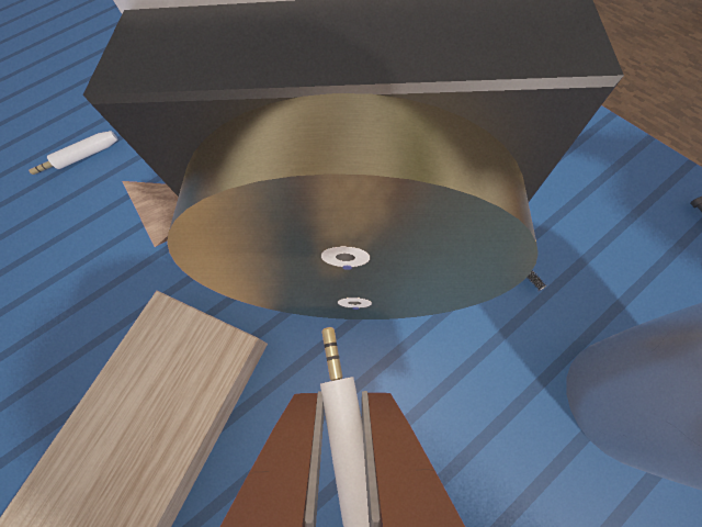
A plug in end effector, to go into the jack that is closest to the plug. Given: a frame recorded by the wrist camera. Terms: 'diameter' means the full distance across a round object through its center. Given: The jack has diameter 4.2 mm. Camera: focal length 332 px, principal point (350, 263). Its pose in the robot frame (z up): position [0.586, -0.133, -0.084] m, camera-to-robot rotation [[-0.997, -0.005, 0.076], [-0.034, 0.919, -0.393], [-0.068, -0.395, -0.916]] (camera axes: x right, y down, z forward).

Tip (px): (327, 328)
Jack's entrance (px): (354, 303)
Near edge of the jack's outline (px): (355, 301)
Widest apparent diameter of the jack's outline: 14 px
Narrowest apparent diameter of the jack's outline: 4 px
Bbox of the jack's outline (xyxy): [347, 300, 361, 304]
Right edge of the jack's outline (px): (361, 303)
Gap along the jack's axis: 0.0090 m
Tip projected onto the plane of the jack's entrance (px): (329, 297)
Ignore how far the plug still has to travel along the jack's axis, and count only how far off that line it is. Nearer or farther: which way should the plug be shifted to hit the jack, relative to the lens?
Farther
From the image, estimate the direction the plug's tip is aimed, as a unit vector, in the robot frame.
[0.23, -0.97, 0.08]
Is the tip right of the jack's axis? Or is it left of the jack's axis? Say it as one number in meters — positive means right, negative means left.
-0.0075
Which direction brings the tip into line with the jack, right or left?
Right
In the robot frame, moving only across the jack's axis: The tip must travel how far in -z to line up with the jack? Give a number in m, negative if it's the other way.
0.0053
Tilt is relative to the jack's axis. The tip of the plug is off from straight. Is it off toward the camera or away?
toward
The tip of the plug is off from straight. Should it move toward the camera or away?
away
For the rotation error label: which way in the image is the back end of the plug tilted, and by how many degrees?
Right, 14°
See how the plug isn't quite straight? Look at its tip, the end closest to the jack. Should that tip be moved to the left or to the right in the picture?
Right
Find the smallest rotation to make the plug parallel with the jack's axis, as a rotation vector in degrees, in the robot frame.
[5, 0, -13]
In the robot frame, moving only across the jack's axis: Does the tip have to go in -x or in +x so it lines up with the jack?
-x
